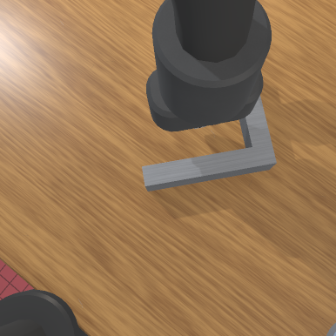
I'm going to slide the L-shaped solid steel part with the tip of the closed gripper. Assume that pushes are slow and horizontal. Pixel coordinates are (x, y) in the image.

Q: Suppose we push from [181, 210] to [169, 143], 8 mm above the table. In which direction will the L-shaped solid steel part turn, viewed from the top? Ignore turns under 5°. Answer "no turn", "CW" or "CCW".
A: CW
